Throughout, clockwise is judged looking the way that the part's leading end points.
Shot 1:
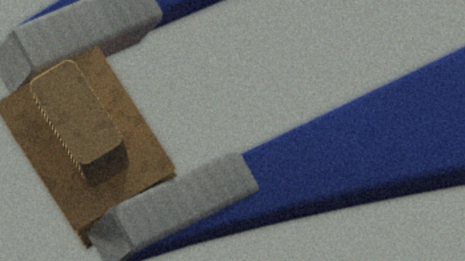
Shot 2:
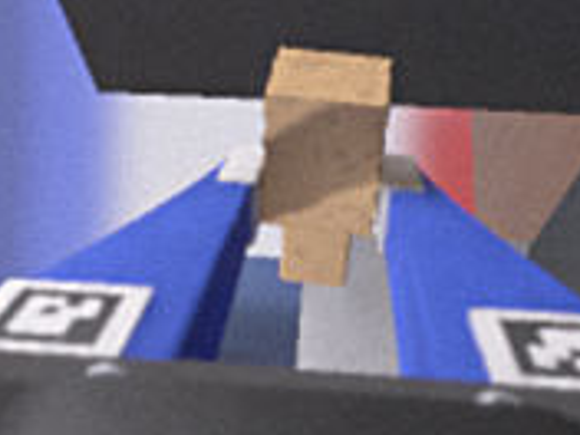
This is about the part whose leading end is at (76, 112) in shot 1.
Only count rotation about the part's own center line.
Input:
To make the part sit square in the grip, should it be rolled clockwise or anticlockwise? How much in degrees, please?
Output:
4 degrees anticlockwise
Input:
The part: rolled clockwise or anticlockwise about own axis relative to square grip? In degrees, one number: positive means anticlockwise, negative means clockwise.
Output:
-4
